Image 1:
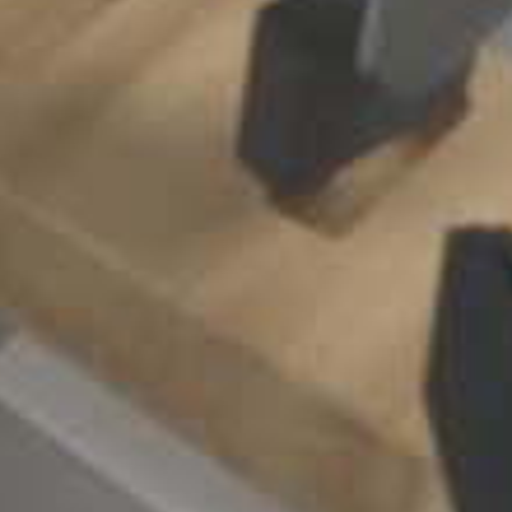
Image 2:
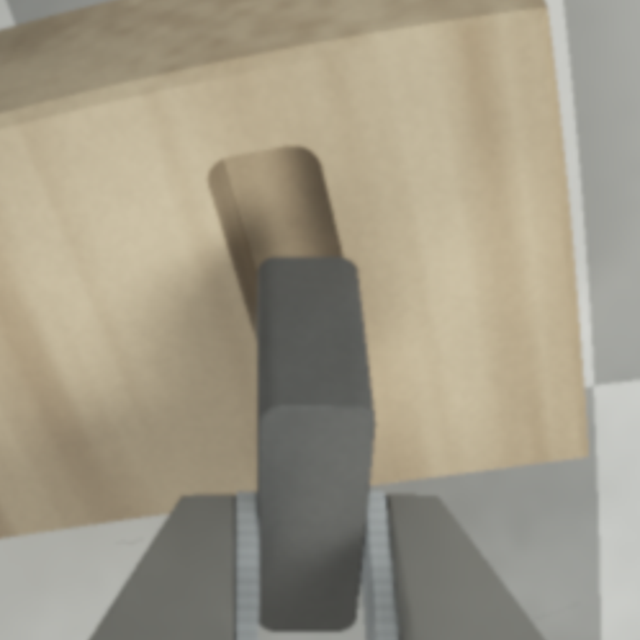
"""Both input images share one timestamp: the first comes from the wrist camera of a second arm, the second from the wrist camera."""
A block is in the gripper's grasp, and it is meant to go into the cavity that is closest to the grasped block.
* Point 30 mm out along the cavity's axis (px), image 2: [285, 497]
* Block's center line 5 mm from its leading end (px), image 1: [357, 91]
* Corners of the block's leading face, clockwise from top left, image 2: [257, 255], [359, 255], [344, 475], [256, 475]
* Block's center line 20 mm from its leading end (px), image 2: [311, 527]
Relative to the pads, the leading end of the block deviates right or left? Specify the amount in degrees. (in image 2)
0 deg
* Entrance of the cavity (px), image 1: [370, 149]
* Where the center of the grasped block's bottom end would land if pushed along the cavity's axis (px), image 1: [342, 177]
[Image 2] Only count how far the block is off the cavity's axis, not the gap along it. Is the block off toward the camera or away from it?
away
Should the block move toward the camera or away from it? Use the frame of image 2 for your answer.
toward
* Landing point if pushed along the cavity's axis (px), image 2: [305, 319]
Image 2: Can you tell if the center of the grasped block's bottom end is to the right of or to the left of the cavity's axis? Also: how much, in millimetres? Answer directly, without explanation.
Right, 1 mm
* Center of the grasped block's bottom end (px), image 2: [304, 373]
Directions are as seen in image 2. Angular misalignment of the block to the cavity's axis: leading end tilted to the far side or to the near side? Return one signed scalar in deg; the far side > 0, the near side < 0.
+1
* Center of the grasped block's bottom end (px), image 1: [350, 124]
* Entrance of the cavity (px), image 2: [292, 275]
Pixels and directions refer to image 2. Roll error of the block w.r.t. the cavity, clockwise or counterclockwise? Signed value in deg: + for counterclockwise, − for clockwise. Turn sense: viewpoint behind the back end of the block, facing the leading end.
-14
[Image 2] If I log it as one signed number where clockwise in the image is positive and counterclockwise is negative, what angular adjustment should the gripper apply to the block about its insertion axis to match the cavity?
-14°
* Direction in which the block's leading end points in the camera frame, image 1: [0.04, 0.63, 0.77]
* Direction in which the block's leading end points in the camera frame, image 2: [0.00, -0.75, 0.66]
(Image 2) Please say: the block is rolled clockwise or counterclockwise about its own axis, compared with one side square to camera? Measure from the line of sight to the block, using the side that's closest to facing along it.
Clockwise
